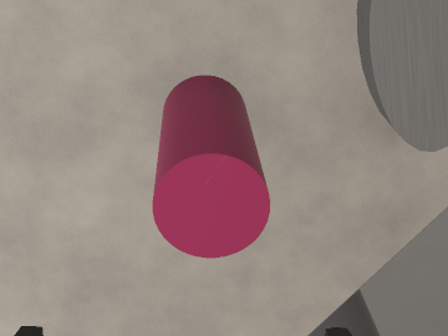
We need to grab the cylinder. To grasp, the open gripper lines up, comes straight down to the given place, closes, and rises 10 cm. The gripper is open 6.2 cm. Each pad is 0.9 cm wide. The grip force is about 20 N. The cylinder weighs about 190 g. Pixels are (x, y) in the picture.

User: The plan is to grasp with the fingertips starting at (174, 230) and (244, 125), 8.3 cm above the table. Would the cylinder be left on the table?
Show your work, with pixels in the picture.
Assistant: Way in: clear.
The fingers overlap it by 2.8 cm from their tips.
Width at the pads: 4.8 cm
Once gripped, the pads press on it head-on.
Weight: about 190 g
Center of mass: (207, 153), 0.1 cm horizontally from the middle of where it's gripped
The pads can hold that.
Answer: No.
